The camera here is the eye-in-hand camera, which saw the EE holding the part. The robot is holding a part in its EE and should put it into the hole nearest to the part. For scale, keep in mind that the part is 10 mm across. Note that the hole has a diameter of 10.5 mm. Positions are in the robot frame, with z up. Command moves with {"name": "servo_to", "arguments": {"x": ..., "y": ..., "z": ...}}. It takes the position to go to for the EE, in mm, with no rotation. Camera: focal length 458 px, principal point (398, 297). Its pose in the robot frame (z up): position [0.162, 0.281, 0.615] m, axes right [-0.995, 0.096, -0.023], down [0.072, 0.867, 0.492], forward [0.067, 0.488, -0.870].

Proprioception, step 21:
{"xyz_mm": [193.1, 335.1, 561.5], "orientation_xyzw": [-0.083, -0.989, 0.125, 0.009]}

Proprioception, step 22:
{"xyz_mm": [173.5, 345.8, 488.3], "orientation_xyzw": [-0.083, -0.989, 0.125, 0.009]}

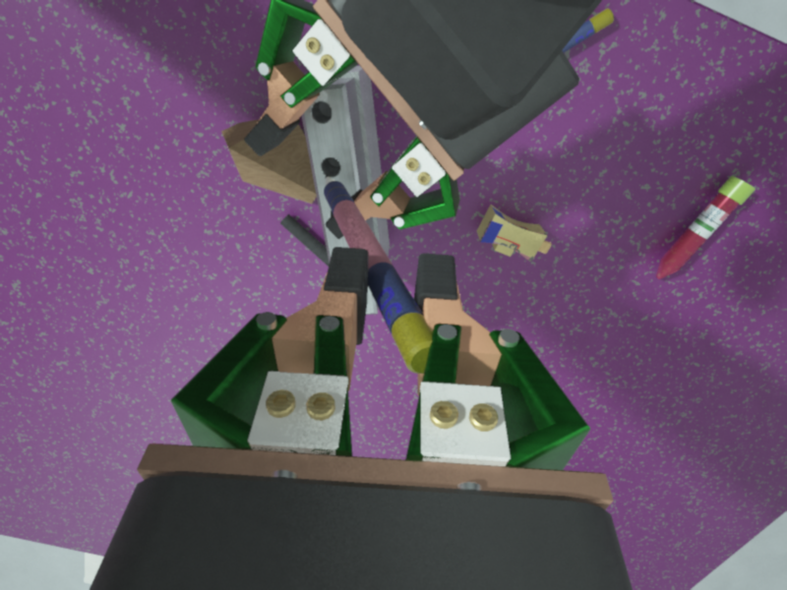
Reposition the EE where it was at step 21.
{"name": "servo_to", "arguments": {"x": 193.1, "y": 335.1, "z": 561.5}}
